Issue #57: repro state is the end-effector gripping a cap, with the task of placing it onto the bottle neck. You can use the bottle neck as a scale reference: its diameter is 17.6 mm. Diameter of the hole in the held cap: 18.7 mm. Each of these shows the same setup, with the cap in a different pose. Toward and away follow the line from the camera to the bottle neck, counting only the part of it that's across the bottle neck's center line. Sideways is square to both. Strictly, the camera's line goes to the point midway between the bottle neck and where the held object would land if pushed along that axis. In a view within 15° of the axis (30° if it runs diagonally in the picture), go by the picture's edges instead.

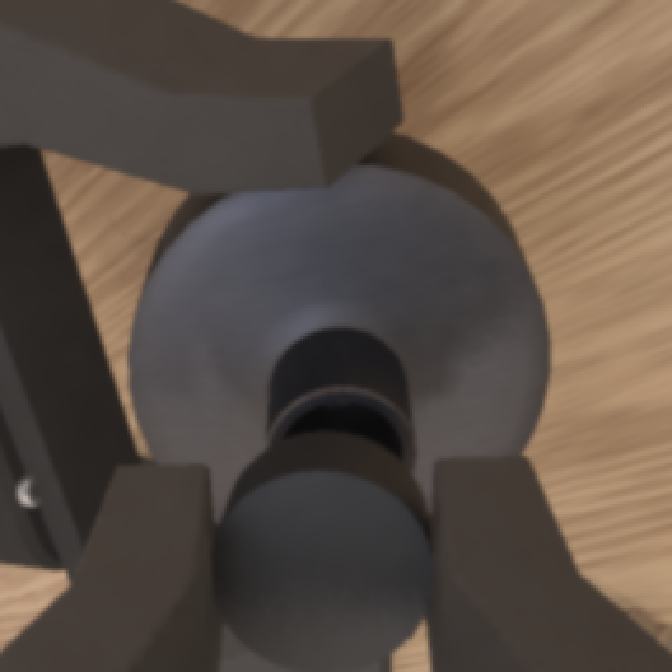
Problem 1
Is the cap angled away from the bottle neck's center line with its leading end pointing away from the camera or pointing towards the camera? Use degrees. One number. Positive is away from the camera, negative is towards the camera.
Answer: 10

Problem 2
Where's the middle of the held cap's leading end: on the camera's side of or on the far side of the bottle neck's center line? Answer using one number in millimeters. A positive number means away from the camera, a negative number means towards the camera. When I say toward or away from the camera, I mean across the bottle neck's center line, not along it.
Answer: 2.2

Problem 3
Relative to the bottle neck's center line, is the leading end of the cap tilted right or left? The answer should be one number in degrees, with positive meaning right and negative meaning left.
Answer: 3
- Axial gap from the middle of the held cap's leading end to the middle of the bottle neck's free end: 11.7 mm

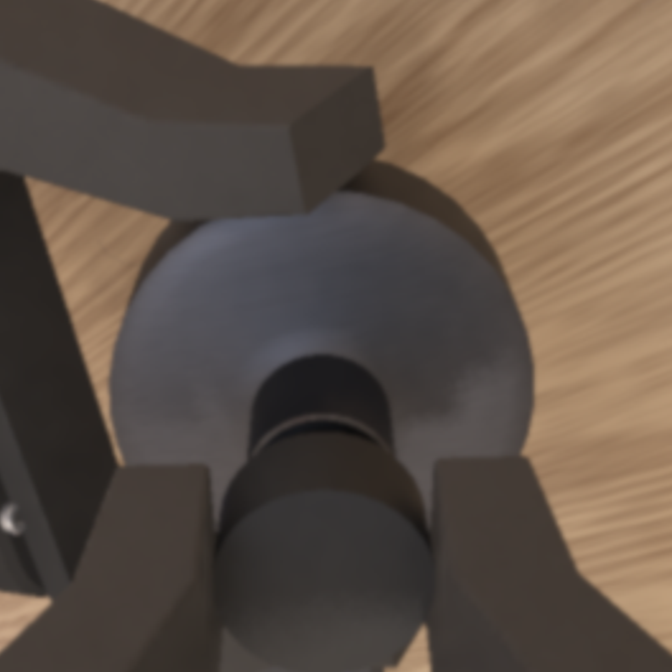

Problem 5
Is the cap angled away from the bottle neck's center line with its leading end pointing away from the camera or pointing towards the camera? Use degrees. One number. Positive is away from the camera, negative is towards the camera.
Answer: 0

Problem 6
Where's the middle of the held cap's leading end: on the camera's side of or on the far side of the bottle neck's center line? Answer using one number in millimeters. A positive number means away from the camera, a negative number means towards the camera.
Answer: 0.0

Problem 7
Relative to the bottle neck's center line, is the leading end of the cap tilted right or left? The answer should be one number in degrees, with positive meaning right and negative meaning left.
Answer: 0
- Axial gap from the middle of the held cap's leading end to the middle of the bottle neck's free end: 8.3 mm

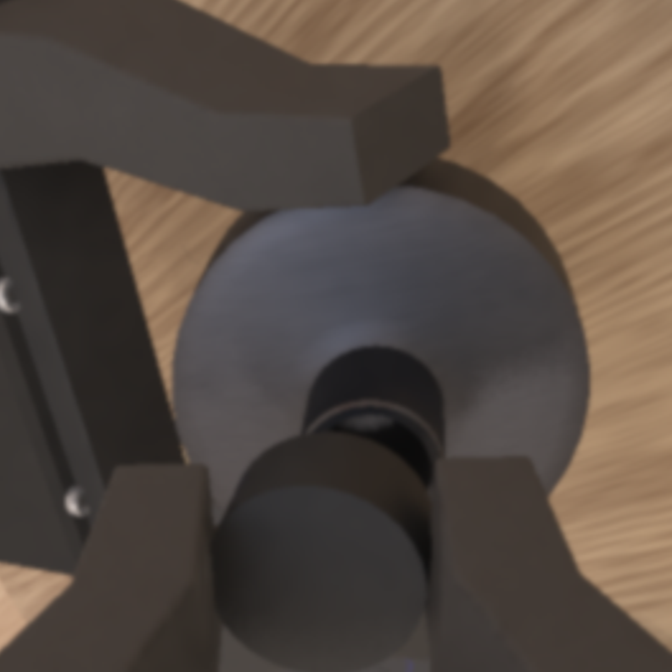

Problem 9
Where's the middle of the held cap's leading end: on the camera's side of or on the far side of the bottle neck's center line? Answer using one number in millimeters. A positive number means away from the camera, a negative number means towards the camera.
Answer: 0.4

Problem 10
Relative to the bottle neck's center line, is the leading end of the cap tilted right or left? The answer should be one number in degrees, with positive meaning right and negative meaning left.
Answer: 5
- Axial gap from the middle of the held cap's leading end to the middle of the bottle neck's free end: 12.2 mm

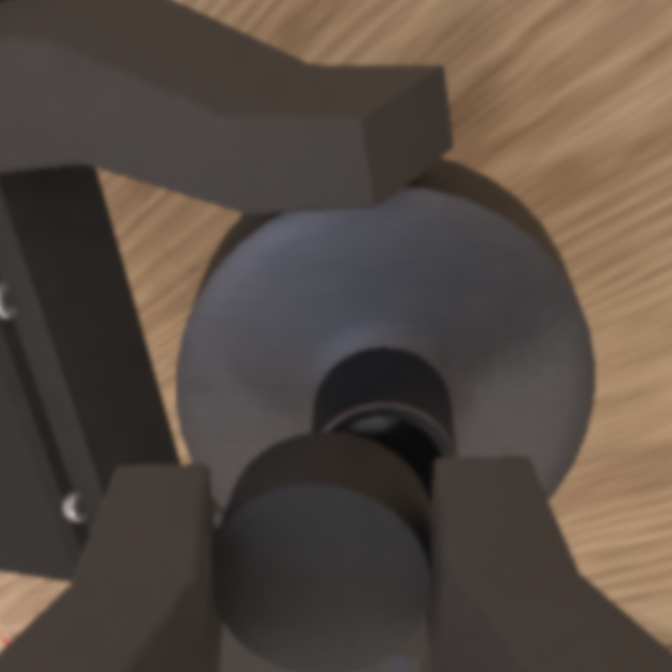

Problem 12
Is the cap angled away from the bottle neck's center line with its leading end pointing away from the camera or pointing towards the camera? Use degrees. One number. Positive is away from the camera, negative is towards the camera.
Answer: 1

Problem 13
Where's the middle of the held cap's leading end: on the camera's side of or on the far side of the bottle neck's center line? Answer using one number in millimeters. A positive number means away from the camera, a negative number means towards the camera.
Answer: 0.0

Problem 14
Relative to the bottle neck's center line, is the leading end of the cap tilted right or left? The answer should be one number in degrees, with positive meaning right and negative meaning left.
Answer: 4
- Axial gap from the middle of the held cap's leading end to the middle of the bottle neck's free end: 11.9 mm

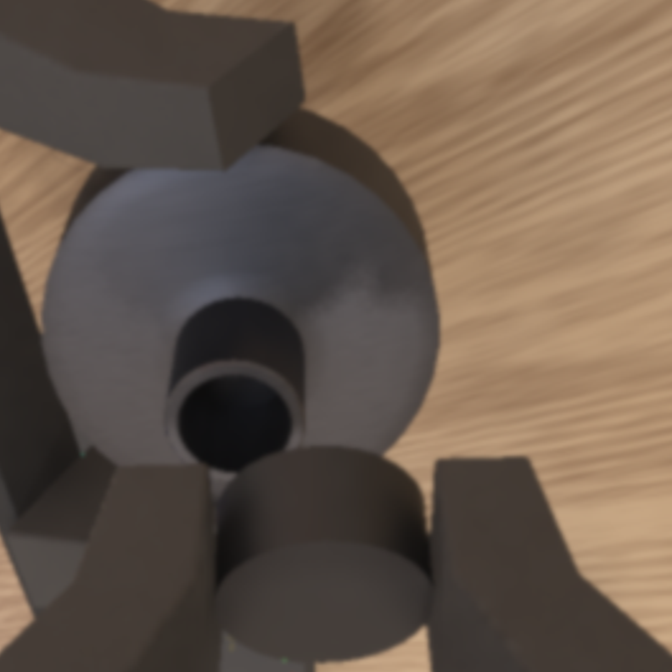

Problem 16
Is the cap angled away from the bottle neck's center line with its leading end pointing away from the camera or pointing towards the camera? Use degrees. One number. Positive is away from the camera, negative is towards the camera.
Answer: -15

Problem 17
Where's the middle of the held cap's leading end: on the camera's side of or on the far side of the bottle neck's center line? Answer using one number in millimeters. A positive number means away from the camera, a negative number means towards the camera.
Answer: -3.7

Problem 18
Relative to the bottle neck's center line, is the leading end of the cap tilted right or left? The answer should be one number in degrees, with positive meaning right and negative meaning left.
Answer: -2
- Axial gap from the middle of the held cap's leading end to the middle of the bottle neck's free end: 22.6 mm

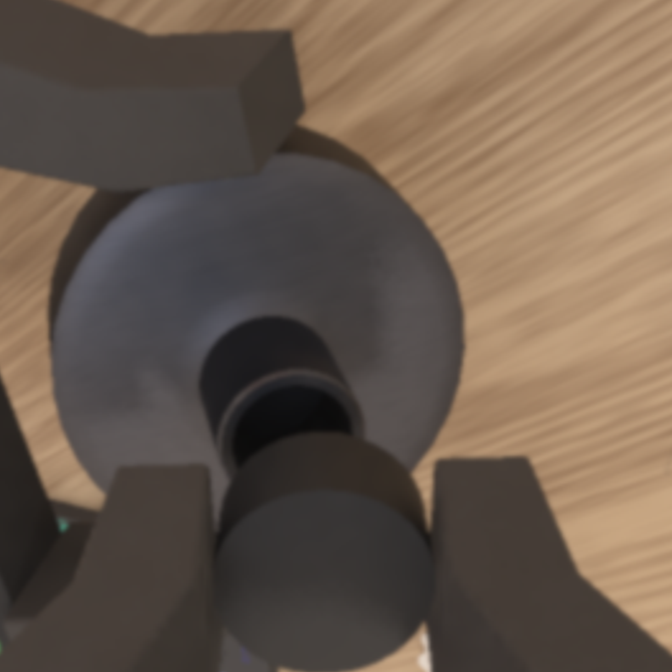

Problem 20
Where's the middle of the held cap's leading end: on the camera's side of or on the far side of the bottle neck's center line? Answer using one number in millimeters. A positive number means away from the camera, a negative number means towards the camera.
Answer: 3.0

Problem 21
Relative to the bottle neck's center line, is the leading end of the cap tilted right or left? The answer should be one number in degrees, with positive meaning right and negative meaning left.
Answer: 11
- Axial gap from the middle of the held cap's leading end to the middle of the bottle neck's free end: 13.7 mm
